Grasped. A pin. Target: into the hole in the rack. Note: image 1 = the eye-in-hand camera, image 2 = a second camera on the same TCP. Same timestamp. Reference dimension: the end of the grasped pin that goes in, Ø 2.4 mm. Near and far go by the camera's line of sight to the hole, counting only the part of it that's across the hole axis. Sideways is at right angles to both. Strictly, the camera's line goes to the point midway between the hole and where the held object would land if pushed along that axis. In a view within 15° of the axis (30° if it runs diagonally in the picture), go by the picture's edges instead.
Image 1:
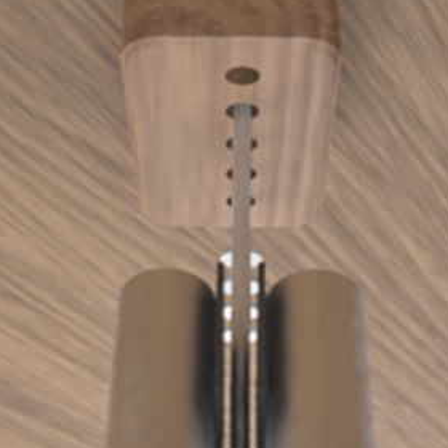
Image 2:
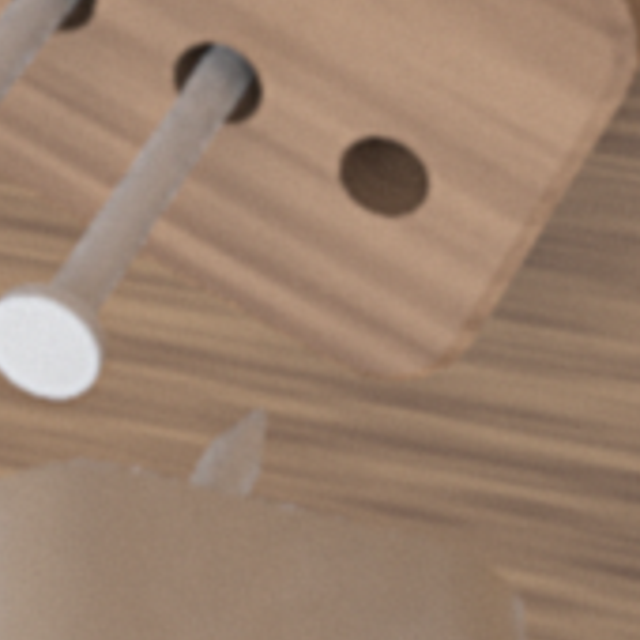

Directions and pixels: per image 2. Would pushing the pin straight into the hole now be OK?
Yes. It's lined up and straight, so guide it straight in.
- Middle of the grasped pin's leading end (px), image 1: x=241, y=202
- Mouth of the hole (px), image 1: x=242, y=76
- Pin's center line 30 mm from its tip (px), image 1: x=239, y=433
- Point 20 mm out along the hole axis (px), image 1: x=241, y=213
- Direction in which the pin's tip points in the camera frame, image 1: [0.01, -0.91, 0.42]
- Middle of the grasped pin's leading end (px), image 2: x=262, y=410
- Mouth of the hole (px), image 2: x=383, y=177
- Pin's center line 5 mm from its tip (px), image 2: x=223, y=477
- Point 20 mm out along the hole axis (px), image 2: x=243, y=420
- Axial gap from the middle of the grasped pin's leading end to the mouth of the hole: 18.8 mm
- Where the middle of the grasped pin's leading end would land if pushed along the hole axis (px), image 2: x=392, y=182
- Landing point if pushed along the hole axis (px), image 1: x=242, y=74
